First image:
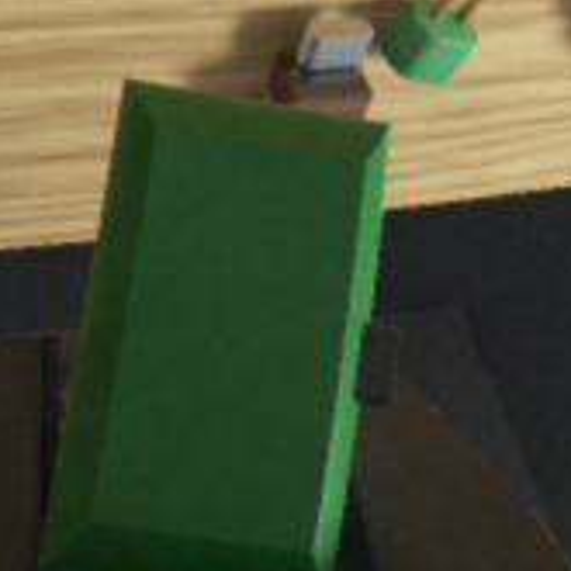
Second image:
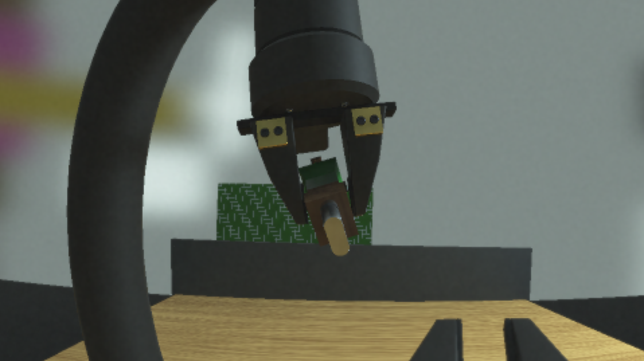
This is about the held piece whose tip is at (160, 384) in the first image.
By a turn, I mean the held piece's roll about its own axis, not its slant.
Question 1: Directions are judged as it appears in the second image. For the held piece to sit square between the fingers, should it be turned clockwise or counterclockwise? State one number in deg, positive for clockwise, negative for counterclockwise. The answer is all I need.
10

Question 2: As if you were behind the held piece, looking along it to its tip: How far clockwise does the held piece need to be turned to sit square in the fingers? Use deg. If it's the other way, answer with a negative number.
-10

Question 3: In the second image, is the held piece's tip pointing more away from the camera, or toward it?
toward
